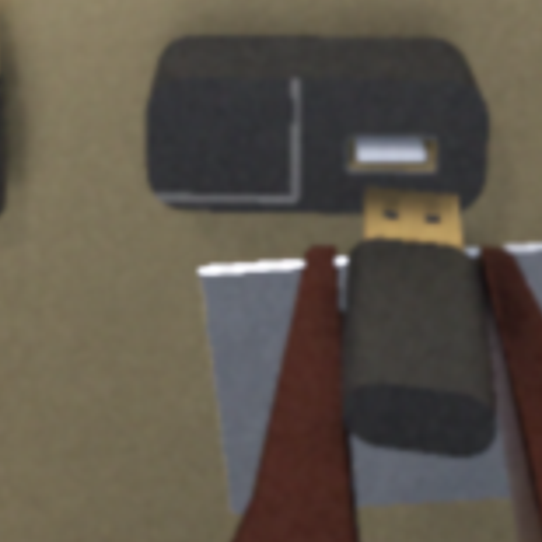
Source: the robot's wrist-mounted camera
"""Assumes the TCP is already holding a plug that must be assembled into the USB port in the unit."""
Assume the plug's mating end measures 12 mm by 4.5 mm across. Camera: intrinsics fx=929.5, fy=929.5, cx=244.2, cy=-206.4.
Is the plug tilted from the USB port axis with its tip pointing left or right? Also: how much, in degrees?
Right, 6°
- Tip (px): (409, 204)
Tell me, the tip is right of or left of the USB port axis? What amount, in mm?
Right, 1 mm
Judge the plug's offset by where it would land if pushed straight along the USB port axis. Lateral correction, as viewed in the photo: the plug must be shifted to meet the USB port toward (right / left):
Left
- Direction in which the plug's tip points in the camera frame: [0.14, -0.20, 0.97]
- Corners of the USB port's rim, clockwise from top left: (348, 137), (436, 139), (435, 170), (348, 169)
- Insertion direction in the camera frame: [0.03, -0.20, 0.98]
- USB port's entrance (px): (392, 154)
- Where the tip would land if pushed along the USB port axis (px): (399, 162)
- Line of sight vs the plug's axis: 35°
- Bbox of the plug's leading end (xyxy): [363, 185, 456, 224]
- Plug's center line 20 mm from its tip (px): (414, 316)
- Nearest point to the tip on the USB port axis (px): (401, 196)
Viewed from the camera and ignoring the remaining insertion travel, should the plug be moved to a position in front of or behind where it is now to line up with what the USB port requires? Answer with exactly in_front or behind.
in_front
